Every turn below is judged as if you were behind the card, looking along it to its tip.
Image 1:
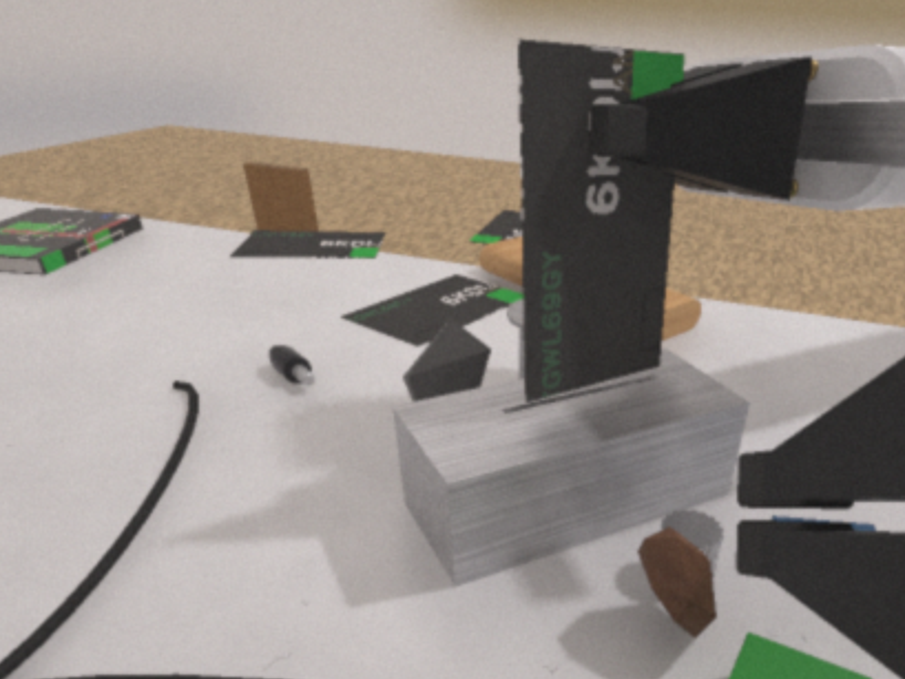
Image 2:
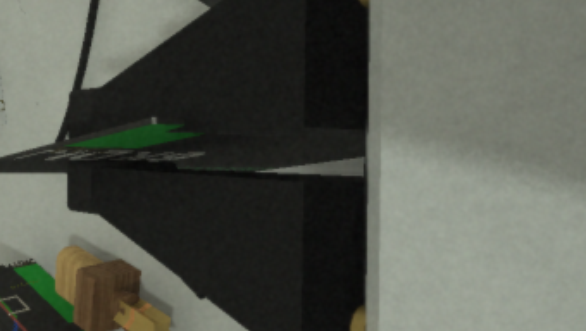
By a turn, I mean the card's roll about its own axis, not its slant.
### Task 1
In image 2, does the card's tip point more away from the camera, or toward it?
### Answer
away

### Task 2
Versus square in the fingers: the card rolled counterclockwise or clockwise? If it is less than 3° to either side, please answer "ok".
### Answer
counterclockwise
